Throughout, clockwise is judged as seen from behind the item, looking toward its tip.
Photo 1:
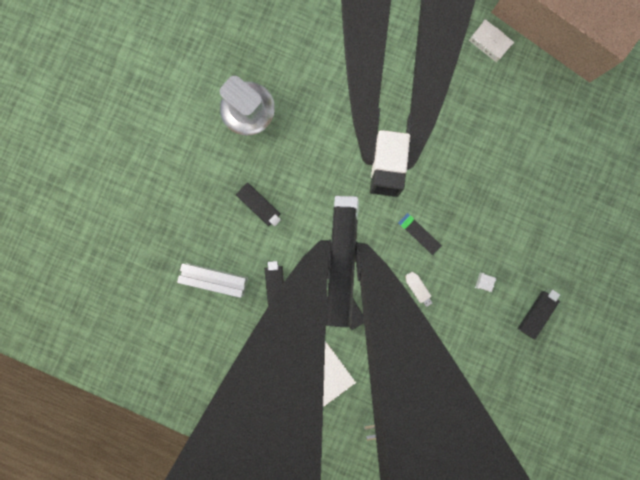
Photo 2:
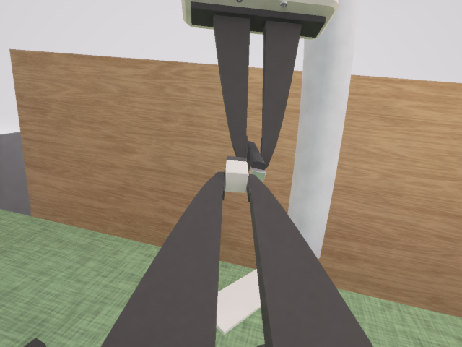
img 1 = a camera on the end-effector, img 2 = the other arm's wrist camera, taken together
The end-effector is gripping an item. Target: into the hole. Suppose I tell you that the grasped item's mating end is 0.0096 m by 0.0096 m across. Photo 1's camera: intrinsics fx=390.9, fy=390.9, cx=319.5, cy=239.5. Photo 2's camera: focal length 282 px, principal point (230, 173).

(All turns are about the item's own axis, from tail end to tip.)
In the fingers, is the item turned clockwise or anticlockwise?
Anticlockwise
